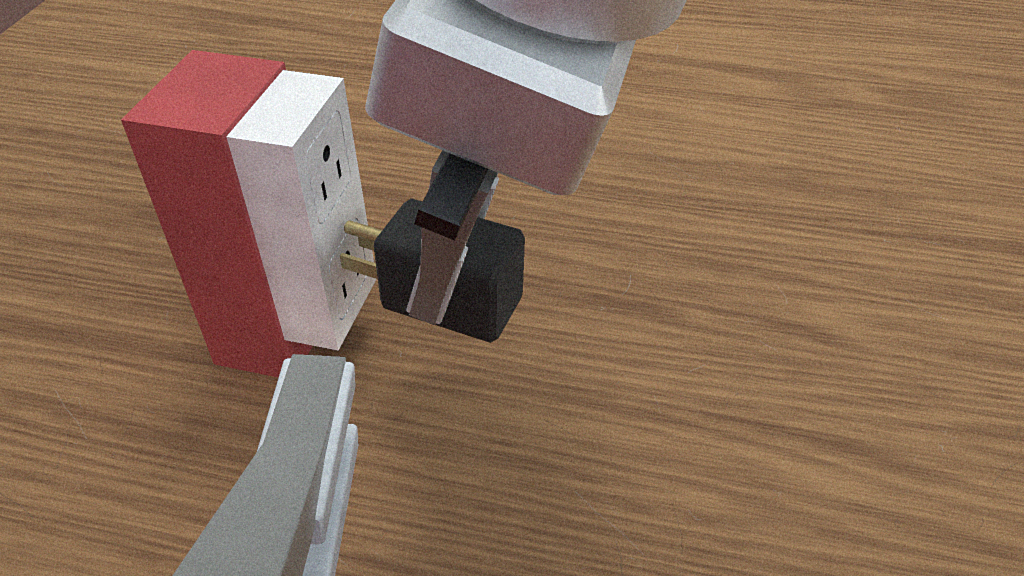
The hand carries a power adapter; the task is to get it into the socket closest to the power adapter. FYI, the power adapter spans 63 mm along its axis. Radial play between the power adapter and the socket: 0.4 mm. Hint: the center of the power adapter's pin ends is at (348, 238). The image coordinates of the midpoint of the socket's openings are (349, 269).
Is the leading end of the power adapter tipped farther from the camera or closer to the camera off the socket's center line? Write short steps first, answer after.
If it were straight, the power adapter would be seen about 68° from end-on
It's seen about 64° from end-on
Its rear end leans 68 - 64 = 4° closer to the camera, so its leading end points farther from the camera
Final answer: Farther
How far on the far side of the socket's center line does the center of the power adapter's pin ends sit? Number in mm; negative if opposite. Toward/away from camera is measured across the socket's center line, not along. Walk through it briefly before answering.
Leading end at (348, 238), socket at (349, 269)
Gap along the axis ≈ 2.3 mm
Pushed straight in, it lands at (342, 237)
Its miss has a component of 12.0 px closer to the camera
Scale that way ≈ 1.03 px/mm
Offset = 12.0 / 1.03 = 11.7 mm
Final answer: -11.7
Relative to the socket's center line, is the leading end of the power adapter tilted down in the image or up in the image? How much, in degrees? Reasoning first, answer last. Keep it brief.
Leading end at (348, 238)
50 mm back along its center line: (475, 277)
If it were straight, that would be at (481, 261)
The difference has a component of 17.0 px down in the image
At about 2.88 px/mm, that's 17.0 / 2.88 = 5.9 mm
Its rear end leans asin(5.9 / 50) = 7° that way, so its leading end points up in the image
Final answer: Up, 7°
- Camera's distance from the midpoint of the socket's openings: 33.6 cm
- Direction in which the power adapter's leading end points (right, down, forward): [-0.92, -0.28, 0.26]
